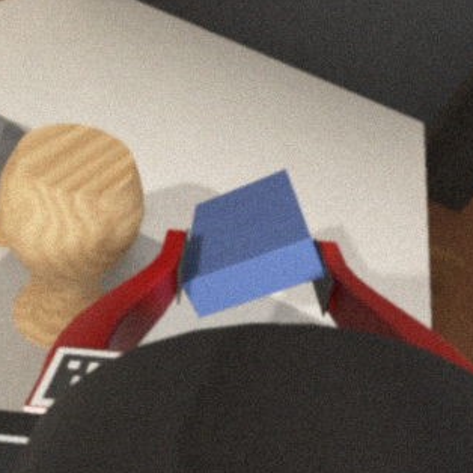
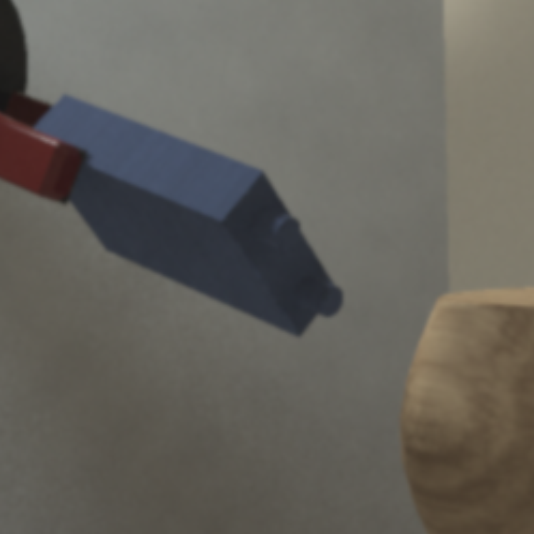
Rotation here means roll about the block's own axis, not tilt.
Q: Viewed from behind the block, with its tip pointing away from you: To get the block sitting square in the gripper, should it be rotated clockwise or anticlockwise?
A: clockwise
